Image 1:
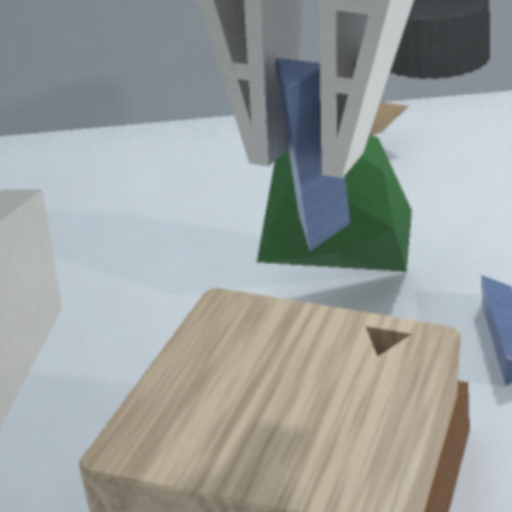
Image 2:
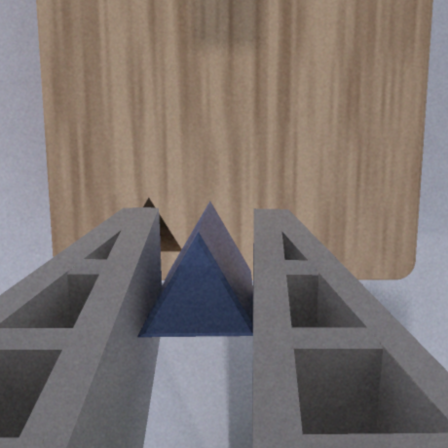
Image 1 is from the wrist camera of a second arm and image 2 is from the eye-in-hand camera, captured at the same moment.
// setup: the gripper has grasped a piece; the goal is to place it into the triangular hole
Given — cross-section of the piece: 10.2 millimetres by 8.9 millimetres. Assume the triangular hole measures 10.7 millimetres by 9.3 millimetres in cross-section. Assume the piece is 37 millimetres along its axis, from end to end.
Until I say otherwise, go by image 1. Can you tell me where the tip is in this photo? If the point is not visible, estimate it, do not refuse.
[320, 231]
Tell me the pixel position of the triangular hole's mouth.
[384, 338]
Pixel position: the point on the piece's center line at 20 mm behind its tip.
[308, 149]
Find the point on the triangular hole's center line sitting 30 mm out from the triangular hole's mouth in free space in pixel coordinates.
[386, 220]
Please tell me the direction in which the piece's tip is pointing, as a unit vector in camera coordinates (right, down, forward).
[0.00, 0.74, 0.67]
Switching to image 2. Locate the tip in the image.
[210, 246]
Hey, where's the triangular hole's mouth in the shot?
[149, 233]
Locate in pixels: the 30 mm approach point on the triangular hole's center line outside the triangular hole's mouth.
[124, 304]
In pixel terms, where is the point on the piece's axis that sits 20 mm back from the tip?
[205, 271]
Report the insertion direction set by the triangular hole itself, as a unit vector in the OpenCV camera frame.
[-0.08, -0.29, 0.95]
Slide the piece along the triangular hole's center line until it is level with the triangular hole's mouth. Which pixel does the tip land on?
[218, 186]
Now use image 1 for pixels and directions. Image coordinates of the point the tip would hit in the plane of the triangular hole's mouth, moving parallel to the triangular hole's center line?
[323, 353]
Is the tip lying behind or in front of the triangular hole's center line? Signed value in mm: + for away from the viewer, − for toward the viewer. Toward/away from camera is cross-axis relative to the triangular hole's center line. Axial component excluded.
-4.5
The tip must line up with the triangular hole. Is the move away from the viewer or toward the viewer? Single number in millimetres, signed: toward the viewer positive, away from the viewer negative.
-4.5
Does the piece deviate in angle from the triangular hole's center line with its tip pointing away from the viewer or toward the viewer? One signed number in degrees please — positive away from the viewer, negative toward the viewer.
+11
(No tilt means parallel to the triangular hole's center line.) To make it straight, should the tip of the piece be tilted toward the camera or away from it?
The tip should be tilted 11° toward the camera.
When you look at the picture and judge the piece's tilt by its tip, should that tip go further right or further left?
The tip should go further left.
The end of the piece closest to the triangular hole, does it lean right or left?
It leans right.
